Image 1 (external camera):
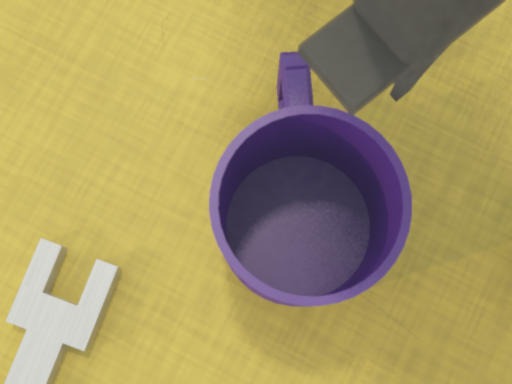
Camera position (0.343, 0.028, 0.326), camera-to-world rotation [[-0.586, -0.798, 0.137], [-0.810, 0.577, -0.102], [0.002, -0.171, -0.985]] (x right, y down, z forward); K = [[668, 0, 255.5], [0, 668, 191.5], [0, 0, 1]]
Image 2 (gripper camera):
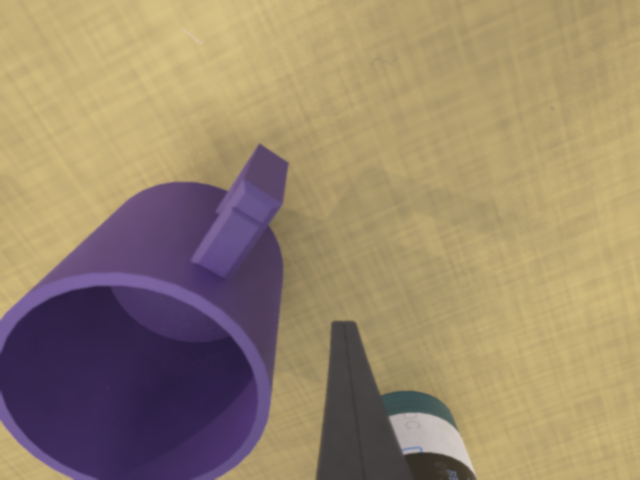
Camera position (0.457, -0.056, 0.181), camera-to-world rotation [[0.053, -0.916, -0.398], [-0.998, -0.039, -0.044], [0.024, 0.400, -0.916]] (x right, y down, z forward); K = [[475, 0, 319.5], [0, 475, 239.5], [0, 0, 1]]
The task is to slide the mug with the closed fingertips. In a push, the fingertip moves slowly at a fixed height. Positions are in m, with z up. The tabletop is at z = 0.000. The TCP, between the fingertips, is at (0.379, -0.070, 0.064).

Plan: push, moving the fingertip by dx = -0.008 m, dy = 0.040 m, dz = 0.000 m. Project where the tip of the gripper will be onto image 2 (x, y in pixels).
(207, 344)

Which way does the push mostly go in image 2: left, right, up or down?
left

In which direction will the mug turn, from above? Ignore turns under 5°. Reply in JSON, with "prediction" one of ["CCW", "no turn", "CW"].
{"prediction": "no turn"}

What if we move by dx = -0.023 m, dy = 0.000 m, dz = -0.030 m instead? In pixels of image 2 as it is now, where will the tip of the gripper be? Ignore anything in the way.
(332, 331)

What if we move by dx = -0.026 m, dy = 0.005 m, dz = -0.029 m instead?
(319, 339)

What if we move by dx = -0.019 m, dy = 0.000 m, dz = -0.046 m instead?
(331, 301)
